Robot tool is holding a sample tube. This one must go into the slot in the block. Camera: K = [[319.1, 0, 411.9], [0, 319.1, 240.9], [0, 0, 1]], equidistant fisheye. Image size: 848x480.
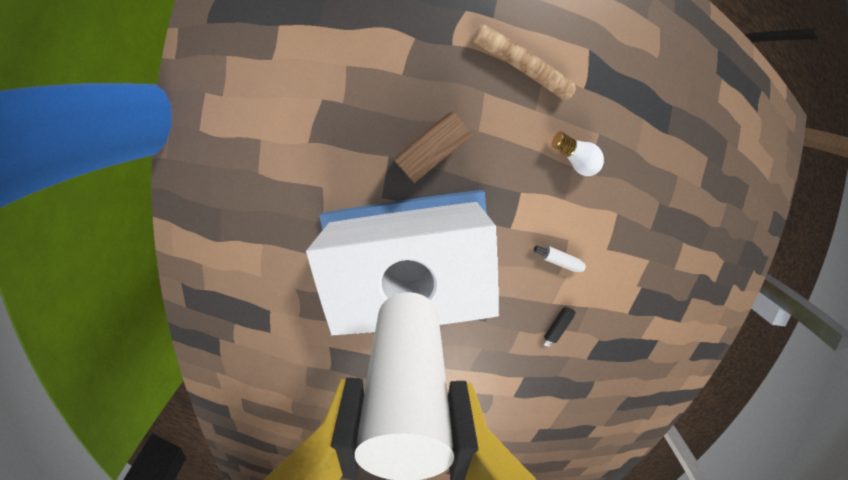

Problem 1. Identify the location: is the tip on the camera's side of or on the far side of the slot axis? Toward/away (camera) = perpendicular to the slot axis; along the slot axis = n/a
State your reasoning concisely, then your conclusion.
Tip at (408, 317), slot at (407, 285)
Gap along the axis ≈ 39.1 mm
Pushed straight in, it lands at (409, 279)
Its miss has a component of 6.5 px towards the camera
Scale that way ≈ 1.53 px/mm
Offset = 6.5 / 1.53 = 4.2 mm
Answer: camera's side
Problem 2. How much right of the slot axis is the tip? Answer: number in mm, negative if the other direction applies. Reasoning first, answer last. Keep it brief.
Tip at (408, 317), slot at (407, 285)
Gap along the axis ≈ 39.1 mm
Pushed straight in, it lands at (409, 279)
Its miss has a component of 1.2 px right
Scale that way ≈ 1.74 px/mm
Offset = 1.2 / 1.74 = 0.7 mm
Answer: 0.7
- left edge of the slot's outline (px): (381, 284)
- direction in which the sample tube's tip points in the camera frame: [0.00, -0.35, 0.94]
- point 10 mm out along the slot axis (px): (407, 294)
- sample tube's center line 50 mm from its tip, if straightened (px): (405, 398)
